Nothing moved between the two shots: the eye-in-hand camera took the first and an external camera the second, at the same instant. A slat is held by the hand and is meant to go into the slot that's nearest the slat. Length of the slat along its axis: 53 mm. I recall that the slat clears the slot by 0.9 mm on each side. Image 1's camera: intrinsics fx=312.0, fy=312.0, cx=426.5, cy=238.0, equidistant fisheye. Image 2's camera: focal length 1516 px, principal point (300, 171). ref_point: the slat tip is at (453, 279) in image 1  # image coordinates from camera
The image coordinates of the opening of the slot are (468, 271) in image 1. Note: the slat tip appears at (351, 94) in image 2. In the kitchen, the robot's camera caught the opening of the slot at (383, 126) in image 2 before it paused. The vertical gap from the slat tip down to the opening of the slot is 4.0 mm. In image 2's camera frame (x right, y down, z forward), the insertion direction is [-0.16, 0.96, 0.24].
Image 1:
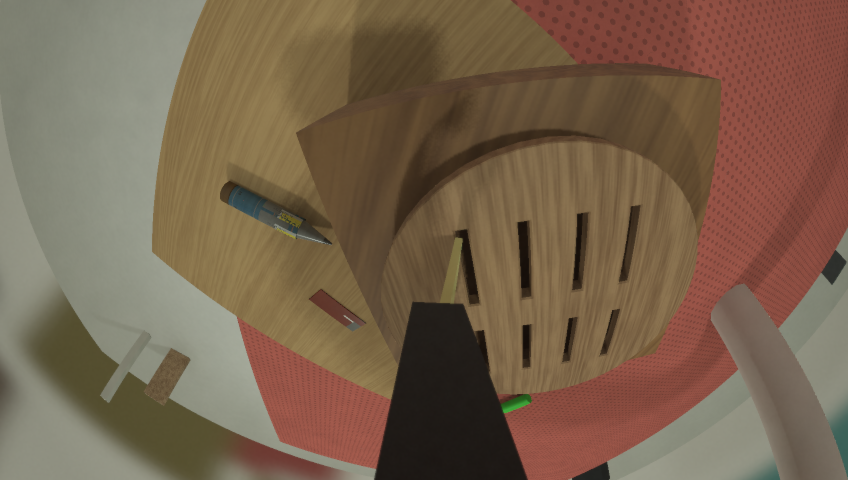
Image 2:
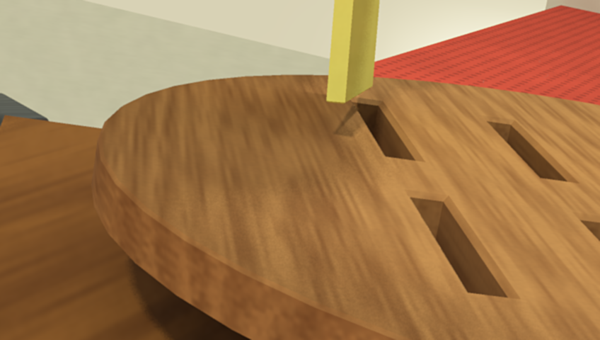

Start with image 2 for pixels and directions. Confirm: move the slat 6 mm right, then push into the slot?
Not yet. Tilt the slat's back end 5° right and 6° to the near side, pivoting on its tip. Turn it 15° counterclockwise, as seen from its back end. Then make that move, and push it straight in.
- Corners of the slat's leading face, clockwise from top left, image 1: (455, 237), (462, 238), (452, 314), (445, 313)
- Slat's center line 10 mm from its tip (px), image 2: (356, 26)
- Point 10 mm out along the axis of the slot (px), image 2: (395, 60)
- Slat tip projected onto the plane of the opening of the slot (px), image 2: (346, 120)
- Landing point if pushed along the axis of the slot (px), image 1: (454, 272)
